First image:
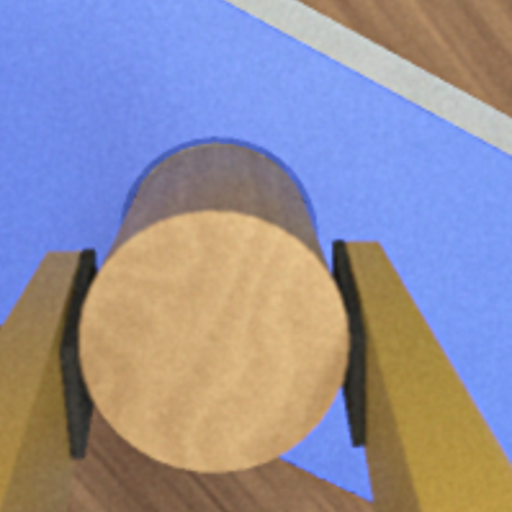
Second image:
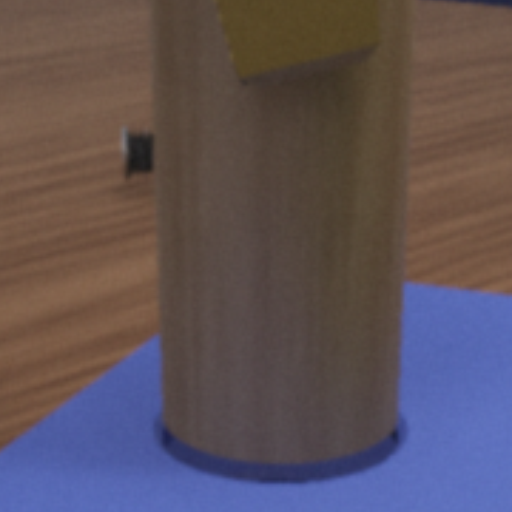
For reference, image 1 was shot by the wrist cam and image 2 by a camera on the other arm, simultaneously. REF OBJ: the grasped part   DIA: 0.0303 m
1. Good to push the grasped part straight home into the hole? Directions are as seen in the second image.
Yes. It's lined up and straight, so guide it straight in.
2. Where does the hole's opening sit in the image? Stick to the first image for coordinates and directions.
[218, 237]
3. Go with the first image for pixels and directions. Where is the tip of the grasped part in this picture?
[219, 239]
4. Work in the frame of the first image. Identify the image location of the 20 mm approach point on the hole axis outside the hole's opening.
[217, 258]
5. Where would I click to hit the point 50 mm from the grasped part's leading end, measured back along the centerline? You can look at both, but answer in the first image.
[216, 303]
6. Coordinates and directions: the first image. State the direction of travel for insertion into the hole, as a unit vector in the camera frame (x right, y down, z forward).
[-0.06, -0.26, 0.96]
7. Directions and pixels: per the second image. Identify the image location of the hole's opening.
[279, 425]
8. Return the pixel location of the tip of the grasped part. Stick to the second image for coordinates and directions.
[279, 411]
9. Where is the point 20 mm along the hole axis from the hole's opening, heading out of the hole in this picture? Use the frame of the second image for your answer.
[280, 279]
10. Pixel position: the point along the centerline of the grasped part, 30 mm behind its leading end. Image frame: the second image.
[280, 183]
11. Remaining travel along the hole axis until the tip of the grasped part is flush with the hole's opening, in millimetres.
2 mm
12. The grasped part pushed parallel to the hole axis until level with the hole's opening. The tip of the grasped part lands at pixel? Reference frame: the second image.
[279, 425]
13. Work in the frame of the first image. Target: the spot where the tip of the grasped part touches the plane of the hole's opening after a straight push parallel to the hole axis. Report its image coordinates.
[219, 237]
